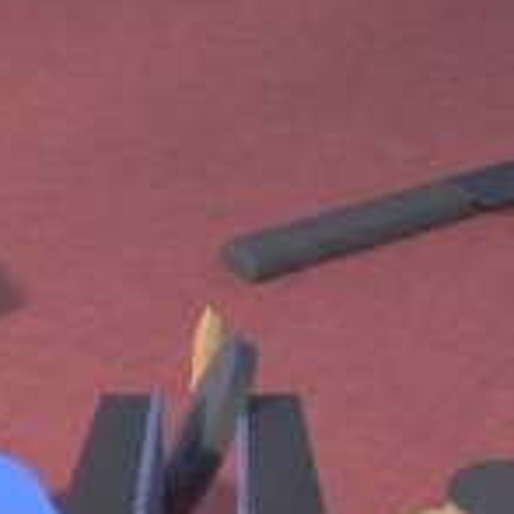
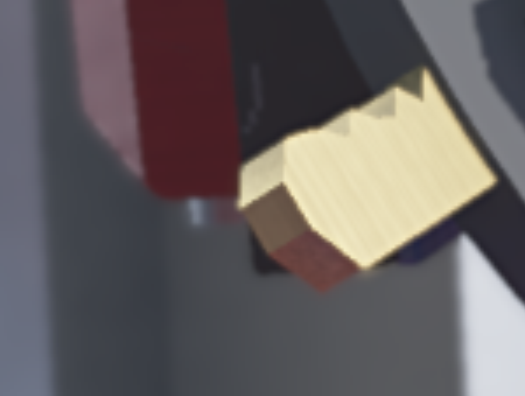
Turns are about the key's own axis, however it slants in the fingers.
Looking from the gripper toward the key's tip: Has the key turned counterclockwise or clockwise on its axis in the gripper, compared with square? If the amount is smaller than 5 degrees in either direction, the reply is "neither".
clockwise
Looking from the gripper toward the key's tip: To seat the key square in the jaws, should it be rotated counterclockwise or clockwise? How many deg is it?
counterclockwise, 26.9 degrees
